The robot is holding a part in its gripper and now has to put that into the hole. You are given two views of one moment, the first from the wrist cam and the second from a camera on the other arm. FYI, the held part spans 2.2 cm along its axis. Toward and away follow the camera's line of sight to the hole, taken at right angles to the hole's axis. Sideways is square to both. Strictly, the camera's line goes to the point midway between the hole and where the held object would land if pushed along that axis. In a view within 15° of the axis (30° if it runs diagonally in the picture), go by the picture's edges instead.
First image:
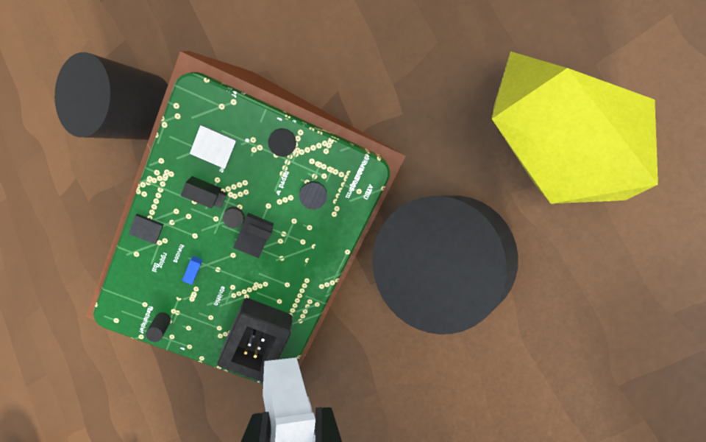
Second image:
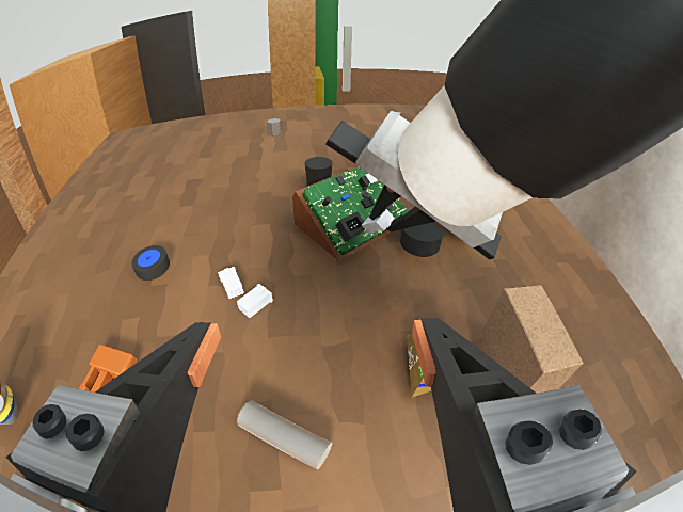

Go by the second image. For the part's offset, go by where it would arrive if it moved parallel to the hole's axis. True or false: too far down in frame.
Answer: True
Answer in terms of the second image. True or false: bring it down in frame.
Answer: False
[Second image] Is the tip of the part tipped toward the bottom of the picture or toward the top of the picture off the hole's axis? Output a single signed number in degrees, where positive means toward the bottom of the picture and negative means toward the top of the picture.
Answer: -15
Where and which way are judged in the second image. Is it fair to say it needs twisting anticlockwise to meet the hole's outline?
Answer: No
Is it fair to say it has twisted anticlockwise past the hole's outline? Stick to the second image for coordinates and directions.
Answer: Yes
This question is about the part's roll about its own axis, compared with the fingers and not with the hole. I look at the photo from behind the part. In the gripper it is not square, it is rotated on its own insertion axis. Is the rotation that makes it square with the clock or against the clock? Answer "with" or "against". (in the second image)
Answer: against
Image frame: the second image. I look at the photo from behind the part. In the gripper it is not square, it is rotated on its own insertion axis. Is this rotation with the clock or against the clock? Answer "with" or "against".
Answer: with
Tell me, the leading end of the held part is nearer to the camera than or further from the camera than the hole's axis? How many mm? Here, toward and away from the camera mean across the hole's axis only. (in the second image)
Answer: further, 1.3 mm
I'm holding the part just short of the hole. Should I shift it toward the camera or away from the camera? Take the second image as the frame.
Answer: I should shift it toward the camera.
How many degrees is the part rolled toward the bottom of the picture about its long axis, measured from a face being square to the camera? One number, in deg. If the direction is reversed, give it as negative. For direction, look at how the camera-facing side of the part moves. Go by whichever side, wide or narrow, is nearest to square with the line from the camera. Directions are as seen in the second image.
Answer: 31
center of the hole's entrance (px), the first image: (253, 349)
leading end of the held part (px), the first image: (279, 375)
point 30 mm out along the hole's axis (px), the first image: (238, 419)
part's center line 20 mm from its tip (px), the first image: (292, 436)
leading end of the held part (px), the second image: (369, 223)
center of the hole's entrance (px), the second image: (354, 223)
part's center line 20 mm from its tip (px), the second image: (383, 220)
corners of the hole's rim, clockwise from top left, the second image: (345, 222), (356, 216), (363, 225), (351, 231)
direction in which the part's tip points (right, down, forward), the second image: [-0.46, 0.05, 0.89]
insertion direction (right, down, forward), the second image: [-0.38, 0.32, 0.87]
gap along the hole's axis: 12.8 mm
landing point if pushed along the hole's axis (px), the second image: (362, 230)
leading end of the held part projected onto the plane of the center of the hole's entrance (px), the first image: (282, 349)
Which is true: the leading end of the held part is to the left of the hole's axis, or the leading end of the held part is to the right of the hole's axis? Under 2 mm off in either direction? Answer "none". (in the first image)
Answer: right
